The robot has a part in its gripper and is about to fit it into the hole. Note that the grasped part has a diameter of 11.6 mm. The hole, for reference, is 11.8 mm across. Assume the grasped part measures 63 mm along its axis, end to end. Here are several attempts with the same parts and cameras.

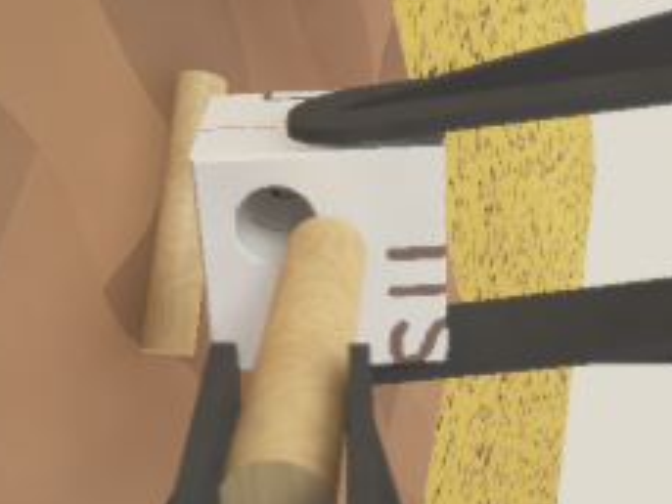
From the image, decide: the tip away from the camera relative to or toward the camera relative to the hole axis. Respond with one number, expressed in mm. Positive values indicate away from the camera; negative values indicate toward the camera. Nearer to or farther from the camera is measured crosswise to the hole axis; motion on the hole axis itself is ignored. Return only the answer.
3
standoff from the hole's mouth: 1 mm

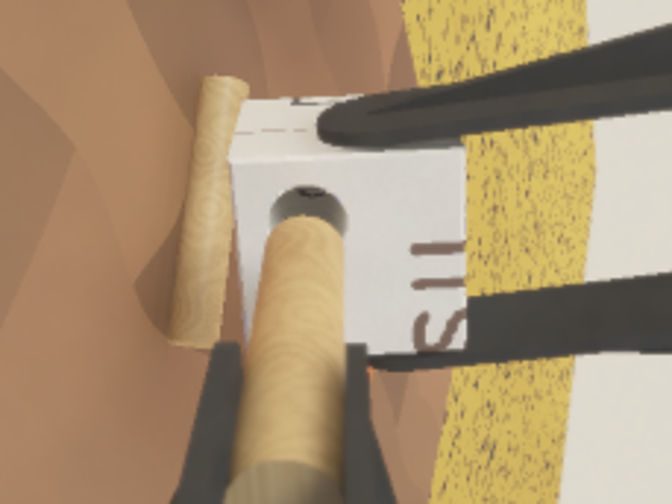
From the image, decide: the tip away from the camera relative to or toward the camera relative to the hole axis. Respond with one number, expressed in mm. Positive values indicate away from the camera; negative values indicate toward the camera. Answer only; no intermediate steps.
0
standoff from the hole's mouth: 12 mm

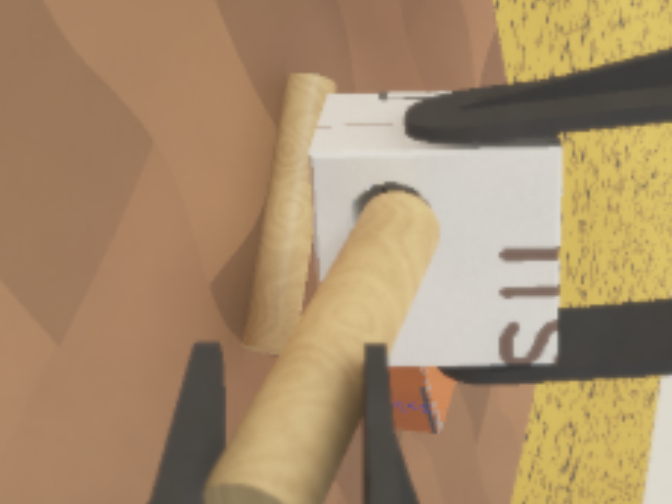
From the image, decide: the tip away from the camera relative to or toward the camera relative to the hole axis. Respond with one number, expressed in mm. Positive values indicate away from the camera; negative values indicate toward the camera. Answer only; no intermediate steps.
0
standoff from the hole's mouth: 3 mm

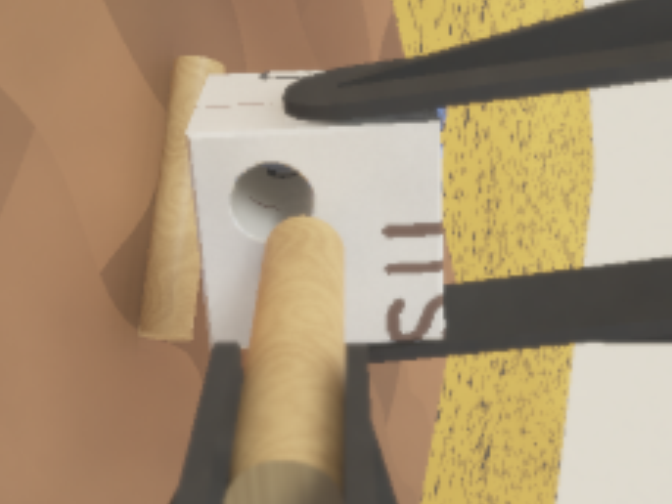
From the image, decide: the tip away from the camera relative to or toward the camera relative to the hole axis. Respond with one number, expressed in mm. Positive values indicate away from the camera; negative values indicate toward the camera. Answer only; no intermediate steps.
6
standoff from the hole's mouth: 2 mm

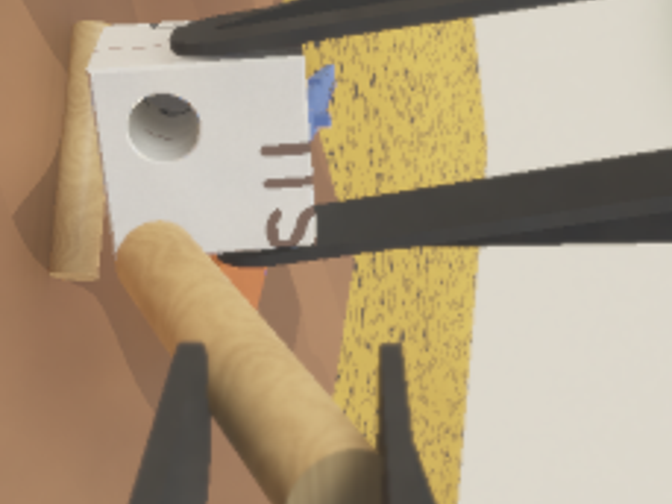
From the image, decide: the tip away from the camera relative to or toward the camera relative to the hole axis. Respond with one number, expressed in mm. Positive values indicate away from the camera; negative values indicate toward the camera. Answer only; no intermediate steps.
7
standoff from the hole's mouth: 39 mm

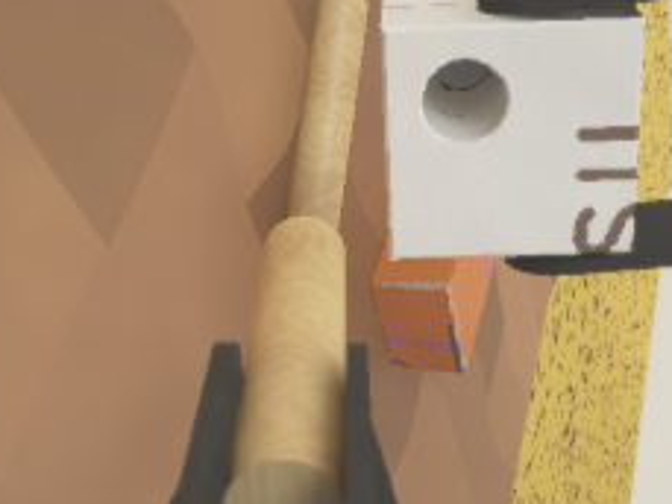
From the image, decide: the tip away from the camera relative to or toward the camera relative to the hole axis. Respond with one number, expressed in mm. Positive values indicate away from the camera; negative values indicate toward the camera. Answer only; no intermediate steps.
23
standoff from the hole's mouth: 3 mm

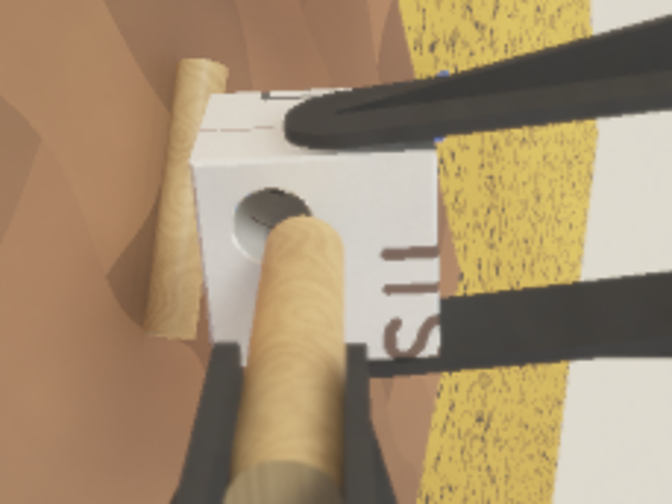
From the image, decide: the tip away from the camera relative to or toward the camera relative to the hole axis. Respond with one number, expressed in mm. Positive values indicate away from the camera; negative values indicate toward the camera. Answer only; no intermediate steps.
1
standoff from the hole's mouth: 5 mm

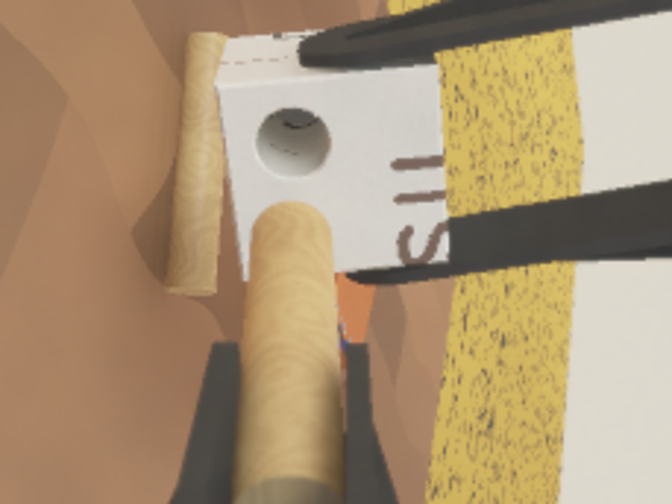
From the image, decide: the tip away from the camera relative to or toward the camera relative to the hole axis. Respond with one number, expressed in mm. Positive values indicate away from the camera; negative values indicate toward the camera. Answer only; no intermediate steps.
5
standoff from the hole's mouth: 27 mm
